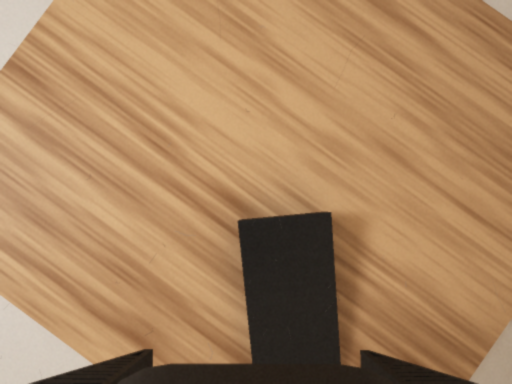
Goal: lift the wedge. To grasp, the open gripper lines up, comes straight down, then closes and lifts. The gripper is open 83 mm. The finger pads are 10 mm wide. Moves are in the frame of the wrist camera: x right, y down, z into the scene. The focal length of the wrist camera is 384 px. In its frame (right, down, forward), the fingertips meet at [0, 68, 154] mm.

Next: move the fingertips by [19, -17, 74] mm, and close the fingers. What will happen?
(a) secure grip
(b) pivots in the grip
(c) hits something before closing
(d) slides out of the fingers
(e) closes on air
e

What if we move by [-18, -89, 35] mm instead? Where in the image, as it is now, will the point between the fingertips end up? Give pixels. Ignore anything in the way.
[220, 148]

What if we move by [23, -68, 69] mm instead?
[296, 192]

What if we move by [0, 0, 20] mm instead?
[256, 342]

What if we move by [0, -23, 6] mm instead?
[256, 300]

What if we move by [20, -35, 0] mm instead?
[306, 274]
